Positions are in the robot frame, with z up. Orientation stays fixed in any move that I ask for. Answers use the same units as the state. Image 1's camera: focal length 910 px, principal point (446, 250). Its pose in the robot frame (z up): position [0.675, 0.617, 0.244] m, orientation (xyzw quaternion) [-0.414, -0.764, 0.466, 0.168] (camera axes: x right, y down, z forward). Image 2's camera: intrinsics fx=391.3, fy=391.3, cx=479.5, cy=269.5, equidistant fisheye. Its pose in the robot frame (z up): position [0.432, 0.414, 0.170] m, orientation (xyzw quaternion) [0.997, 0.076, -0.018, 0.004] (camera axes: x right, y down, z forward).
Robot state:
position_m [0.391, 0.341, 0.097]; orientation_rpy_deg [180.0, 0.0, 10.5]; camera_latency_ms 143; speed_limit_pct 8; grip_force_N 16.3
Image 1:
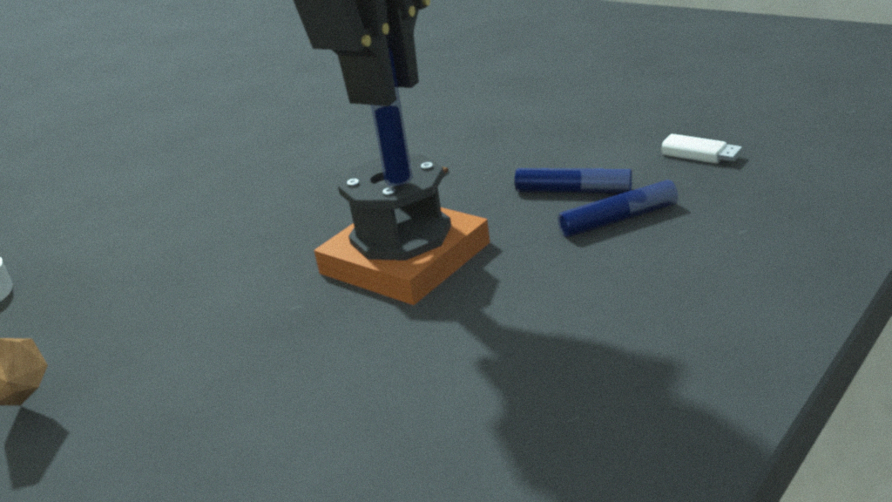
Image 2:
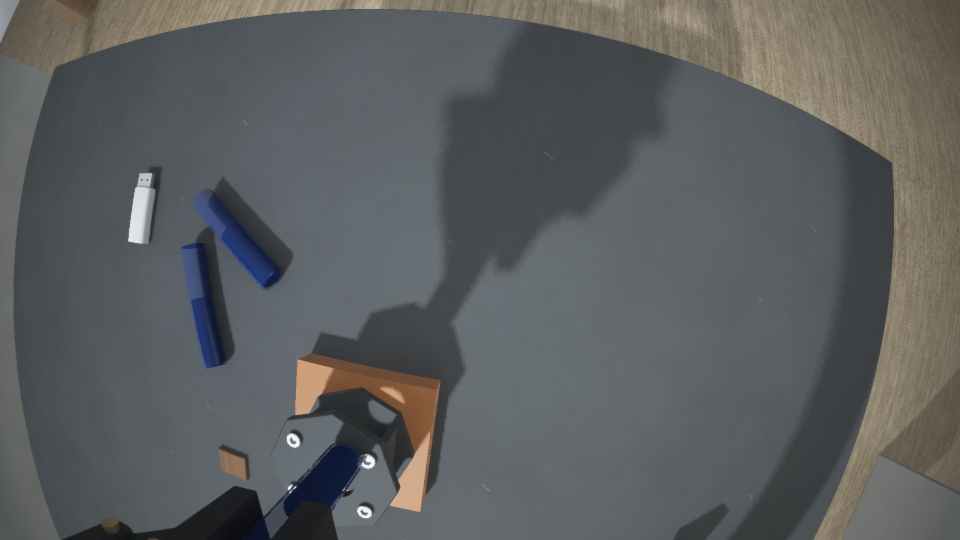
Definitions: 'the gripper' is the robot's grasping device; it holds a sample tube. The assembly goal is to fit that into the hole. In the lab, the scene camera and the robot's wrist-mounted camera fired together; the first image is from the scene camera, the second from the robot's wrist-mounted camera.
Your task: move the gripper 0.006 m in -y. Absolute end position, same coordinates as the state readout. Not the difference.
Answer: [0.391, 0.335, 0.097]
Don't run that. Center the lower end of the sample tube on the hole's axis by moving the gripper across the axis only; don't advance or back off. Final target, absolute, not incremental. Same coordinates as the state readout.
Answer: [0.387, 0.327, 0.097]
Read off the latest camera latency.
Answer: 143 ms
